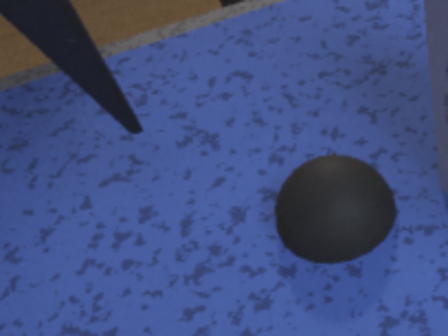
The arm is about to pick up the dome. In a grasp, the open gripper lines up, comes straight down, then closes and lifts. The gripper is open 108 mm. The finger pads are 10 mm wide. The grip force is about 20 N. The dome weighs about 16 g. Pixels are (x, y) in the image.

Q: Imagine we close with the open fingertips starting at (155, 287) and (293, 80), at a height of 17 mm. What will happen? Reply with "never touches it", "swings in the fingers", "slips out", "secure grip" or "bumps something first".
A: never touches it
